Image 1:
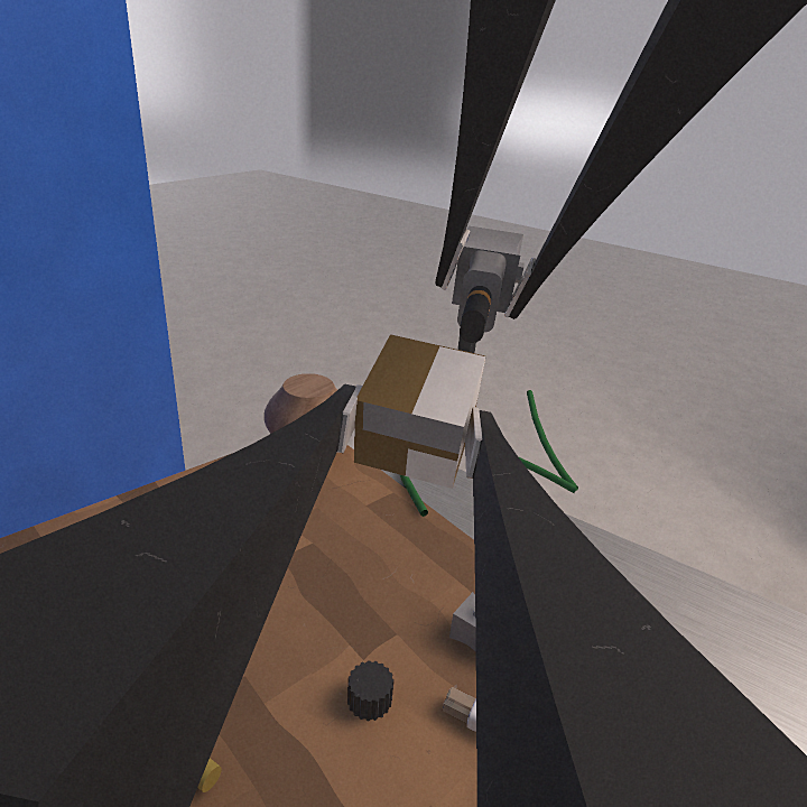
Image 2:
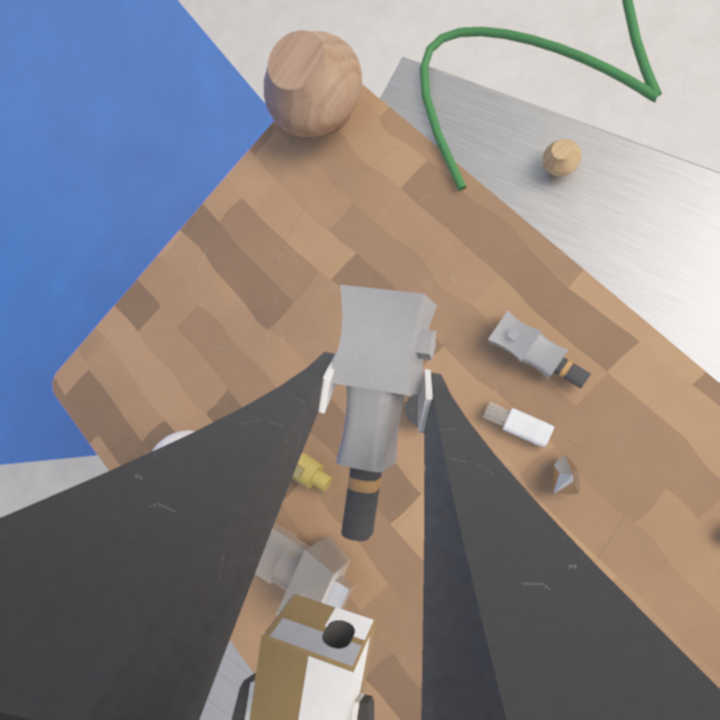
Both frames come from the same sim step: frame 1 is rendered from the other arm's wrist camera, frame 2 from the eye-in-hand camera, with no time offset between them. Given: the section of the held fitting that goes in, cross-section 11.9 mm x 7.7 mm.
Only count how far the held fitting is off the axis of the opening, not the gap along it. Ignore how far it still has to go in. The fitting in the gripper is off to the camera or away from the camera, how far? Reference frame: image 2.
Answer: Away from the camera, 1.7 mm.
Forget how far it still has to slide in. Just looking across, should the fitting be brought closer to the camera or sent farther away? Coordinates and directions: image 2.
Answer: closer
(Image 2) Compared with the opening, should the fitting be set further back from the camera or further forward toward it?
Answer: Further forward
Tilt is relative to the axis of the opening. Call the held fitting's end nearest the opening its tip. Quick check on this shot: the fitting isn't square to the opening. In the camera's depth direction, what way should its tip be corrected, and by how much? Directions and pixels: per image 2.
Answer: Away from the camera, 9°
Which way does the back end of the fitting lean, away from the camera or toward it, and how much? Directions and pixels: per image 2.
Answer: Away from the camera, 9 degrees.
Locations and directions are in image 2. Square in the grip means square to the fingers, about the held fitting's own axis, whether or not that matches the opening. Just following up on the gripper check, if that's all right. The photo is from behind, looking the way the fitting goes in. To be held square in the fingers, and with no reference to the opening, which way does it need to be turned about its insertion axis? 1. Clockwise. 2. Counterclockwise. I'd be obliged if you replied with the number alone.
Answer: 2
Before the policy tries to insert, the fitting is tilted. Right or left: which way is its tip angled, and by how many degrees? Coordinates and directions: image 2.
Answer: Right, 2 degrees
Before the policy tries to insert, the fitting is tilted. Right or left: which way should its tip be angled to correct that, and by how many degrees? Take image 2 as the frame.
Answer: Left, 2 degrees
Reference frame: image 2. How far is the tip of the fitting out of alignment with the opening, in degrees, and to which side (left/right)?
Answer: 2 degrees, right
